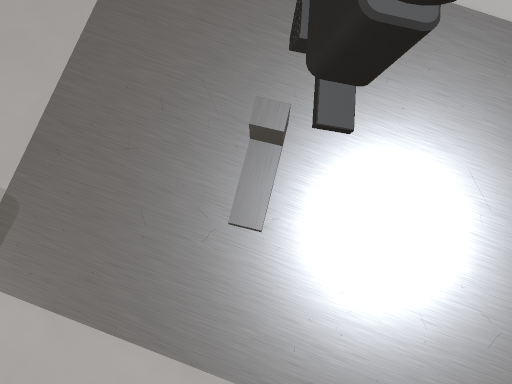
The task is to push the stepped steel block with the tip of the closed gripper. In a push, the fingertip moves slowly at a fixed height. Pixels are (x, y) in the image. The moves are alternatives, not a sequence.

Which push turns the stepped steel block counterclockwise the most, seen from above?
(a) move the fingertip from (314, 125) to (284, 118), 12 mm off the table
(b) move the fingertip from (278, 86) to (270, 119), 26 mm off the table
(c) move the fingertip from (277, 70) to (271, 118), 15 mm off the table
(a)

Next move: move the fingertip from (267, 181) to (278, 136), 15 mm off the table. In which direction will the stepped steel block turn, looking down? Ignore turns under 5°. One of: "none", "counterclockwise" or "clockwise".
counterclockwise

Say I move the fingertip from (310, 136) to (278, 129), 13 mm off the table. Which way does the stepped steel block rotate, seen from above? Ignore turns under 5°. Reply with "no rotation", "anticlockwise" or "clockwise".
anticlockwise
